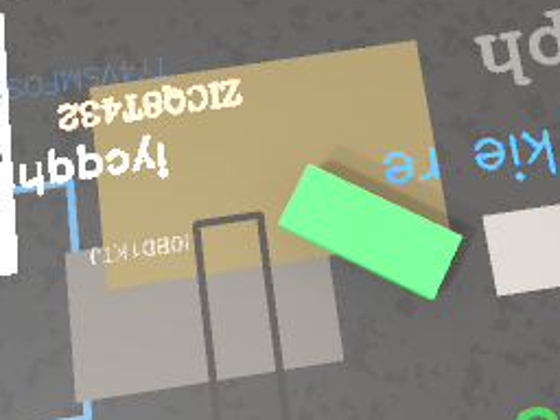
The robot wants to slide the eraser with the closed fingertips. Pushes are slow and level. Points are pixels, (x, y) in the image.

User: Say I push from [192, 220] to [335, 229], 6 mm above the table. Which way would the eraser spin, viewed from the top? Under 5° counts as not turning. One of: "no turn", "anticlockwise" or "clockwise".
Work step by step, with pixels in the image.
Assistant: In the image, it goes mostly right.
The center of mass is at [370, 232].
The push's line passes through the center of mass.
Pushing right, through the center of mass, slides it with almost no turn.
Answer: no turn
